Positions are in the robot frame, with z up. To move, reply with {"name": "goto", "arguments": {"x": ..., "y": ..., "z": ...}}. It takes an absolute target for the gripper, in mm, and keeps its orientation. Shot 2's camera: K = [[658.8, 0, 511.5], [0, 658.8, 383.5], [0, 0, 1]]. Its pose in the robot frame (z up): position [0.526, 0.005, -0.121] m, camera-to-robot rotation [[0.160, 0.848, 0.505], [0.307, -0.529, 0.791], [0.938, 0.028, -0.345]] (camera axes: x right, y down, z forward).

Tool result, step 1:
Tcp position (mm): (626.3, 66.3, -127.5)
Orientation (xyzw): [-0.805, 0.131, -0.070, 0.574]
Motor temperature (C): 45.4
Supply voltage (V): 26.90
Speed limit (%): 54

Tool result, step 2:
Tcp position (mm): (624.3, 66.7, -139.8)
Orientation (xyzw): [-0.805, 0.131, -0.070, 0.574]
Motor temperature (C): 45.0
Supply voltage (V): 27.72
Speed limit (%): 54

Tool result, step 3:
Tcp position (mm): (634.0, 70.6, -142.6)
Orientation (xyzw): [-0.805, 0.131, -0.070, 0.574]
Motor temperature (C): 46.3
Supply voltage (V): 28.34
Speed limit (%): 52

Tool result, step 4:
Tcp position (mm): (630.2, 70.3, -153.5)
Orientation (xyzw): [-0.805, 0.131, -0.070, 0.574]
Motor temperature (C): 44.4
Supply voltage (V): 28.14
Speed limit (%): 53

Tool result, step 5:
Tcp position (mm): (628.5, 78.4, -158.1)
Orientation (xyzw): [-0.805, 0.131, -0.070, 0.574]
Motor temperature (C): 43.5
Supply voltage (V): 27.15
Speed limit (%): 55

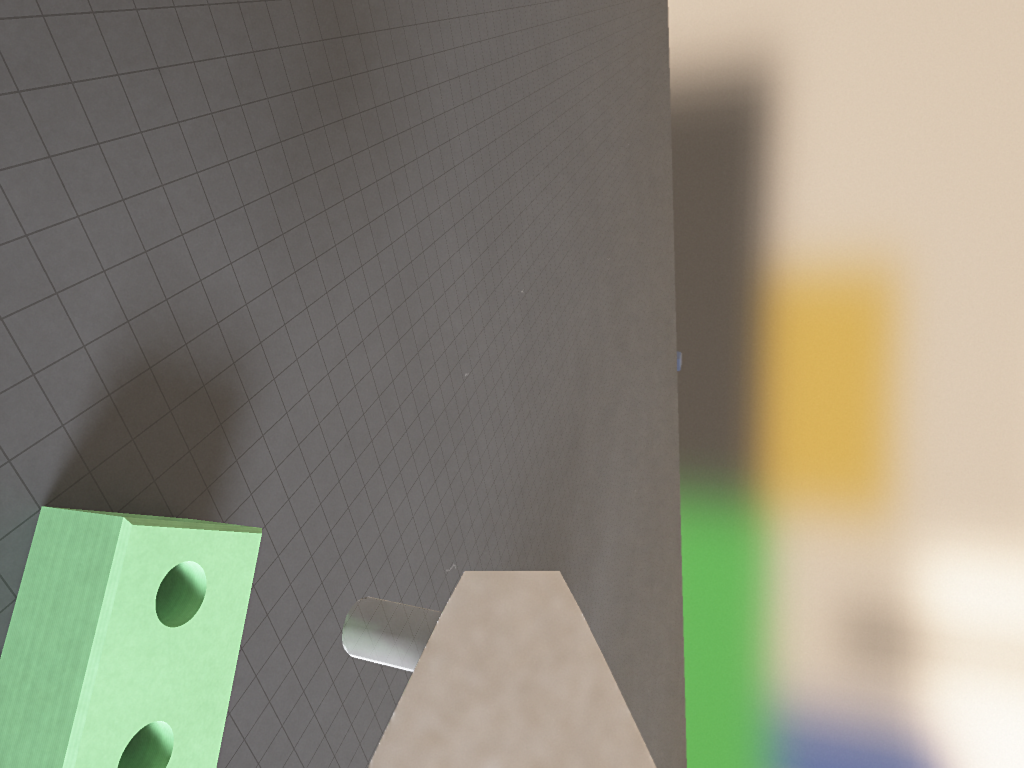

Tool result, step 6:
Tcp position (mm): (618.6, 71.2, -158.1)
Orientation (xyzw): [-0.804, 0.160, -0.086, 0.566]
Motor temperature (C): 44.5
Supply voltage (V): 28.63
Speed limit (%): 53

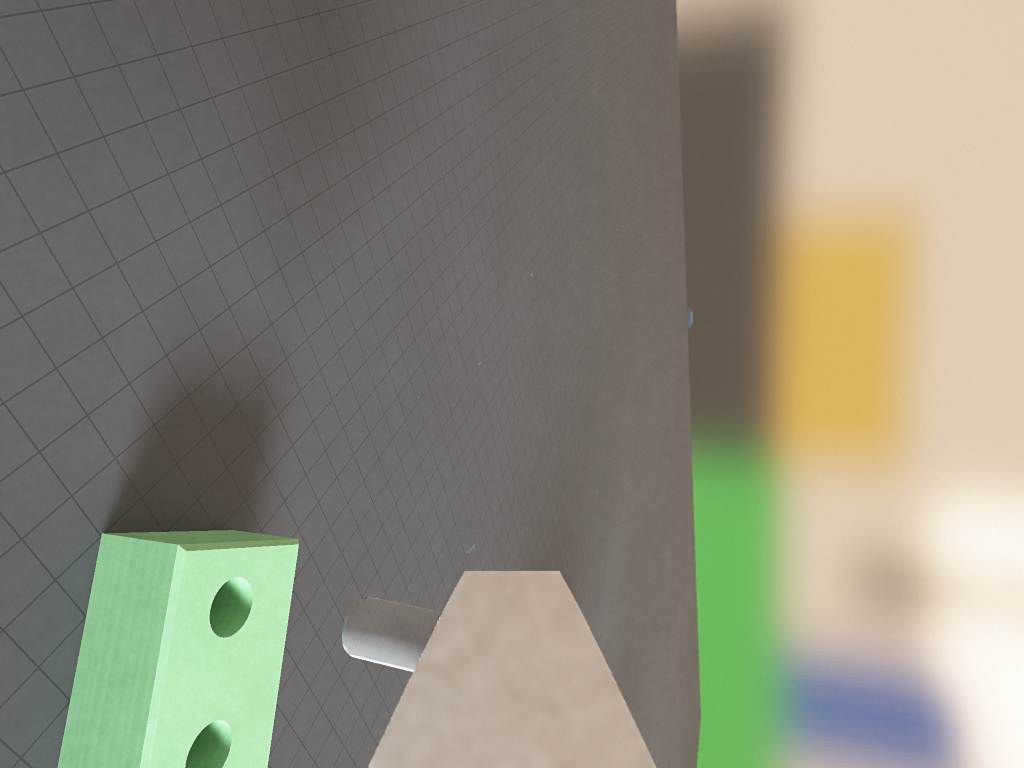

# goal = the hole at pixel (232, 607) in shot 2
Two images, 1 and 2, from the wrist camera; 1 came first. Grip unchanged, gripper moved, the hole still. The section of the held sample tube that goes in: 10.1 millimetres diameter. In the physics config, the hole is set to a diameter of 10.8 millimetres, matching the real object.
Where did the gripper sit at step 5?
(628.5, 78.4, -158.1)

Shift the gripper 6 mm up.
{"name": "goto", "arguments": {"x": 618.6, "y": 71.2, "z": -152.1}}
